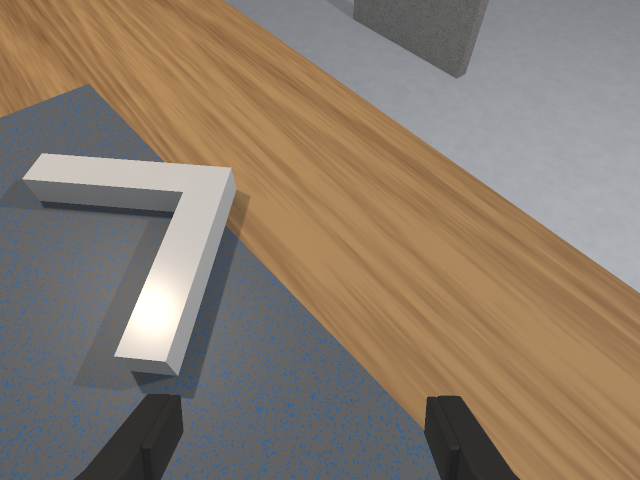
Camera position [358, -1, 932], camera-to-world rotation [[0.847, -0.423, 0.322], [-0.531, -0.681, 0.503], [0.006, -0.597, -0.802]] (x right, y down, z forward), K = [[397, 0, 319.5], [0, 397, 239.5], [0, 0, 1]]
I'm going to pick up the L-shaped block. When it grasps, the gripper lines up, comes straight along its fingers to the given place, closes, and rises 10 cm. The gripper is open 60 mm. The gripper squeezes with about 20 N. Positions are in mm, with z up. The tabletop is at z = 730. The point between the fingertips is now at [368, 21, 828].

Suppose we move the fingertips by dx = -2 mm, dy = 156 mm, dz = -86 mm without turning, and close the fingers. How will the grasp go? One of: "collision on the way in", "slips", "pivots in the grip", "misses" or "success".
success

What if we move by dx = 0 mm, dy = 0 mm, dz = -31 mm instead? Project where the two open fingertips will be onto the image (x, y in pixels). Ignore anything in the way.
[209, 437] and [403, 438]

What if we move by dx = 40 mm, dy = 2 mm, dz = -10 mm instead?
[316, 340] and [514, 342]

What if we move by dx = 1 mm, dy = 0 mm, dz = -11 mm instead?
[195, 421] and [416, 423]

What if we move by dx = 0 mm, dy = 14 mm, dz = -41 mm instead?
[200, 406] and [372, 407]
